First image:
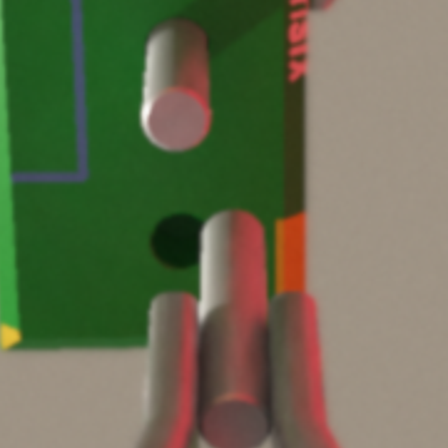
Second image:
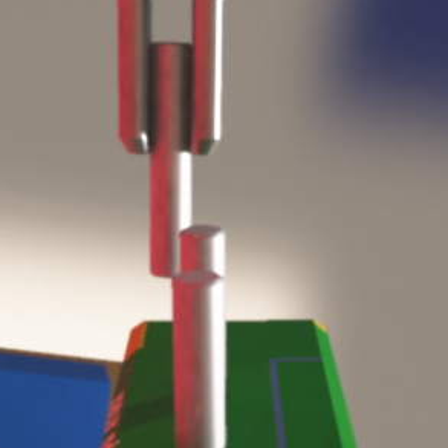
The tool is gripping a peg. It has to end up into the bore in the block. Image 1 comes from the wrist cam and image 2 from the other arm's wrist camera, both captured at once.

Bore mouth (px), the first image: (181, 241)
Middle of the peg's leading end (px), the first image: (233, 235)
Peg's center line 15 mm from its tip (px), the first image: (234, 327)
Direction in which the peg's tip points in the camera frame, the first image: [0.01, -0.43, 0.90]
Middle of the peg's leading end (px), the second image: (170, 274)
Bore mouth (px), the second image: (206, 343)
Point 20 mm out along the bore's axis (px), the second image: (205, 198)
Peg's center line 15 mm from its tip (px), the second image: (170, 156)
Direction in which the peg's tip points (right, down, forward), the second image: [-0.02, 0.96, 0.27]
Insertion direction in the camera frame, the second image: [0.01, 0.93, 0.38]
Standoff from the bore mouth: 0.0112 m
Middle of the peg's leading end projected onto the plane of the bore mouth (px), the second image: (172, 356)
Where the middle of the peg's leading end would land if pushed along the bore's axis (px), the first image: (230, 190)
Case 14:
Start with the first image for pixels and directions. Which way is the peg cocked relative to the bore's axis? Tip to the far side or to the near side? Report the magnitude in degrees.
6° to the near side
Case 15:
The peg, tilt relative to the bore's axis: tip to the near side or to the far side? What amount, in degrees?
6° to the near side
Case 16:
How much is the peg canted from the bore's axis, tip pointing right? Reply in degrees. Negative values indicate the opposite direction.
+1
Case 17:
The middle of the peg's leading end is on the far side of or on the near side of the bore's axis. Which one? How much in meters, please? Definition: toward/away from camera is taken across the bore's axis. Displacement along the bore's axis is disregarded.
0.0049 m to the near side
